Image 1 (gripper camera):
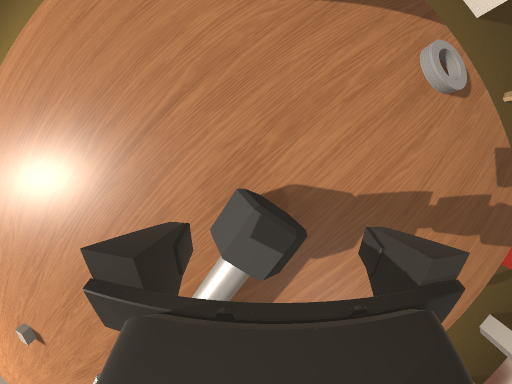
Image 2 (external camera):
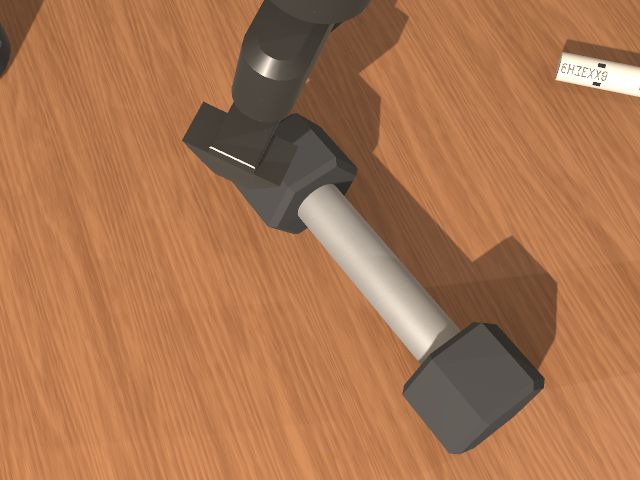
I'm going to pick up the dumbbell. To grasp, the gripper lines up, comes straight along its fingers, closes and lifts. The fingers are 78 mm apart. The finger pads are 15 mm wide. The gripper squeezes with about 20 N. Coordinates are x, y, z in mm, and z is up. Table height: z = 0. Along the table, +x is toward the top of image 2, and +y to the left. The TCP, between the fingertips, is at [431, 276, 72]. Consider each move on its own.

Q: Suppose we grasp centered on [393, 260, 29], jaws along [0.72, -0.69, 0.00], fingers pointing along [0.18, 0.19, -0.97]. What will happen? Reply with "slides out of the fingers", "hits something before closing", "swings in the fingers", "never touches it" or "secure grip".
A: slides out of the fingers

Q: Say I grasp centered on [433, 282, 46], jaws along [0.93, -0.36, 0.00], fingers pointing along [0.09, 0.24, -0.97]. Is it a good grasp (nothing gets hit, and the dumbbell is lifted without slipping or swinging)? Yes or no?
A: No
